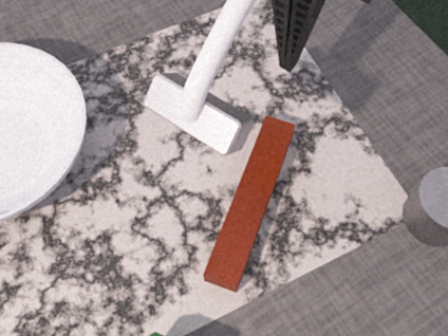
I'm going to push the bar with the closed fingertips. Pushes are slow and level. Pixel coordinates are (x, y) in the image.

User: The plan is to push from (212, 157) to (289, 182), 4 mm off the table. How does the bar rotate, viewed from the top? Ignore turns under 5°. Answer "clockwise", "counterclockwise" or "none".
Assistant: clockwise

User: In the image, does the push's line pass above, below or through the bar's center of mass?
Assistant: Above it

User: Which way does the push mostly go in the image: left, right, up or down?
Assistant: right
